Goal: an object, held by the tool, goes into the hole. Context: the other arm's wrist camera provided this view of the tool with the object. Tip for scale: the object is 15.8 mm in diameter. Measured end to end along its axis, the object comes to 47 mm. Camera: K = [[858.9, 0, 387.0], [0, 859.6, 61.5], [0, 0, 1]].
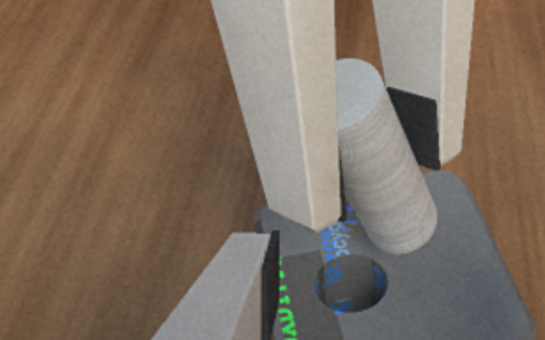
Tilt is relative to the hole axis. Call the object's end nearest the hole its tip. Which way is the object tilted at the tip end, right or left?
Right
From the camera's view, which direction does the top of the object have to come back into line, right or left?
Right
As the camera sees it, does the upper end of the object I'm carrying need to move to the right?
Yes
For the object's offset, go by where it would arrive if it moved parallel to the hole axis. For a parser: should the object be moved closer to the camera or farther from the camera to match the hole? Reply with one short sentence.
It should be moved closer to the camera.
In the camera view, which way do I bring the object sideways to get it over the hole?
To the left
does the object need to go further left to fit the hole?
yes
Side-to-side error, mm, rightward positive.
11 mm
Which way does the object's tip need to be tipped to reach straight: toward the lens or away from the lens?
Toward the lens, by 15°.
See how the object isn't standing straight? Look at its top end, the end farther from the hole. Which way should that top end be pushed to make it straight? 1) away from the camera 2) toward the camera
1
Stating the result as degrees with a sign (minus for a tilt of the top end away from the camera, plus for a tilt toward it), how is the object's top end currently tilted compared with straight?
+15°
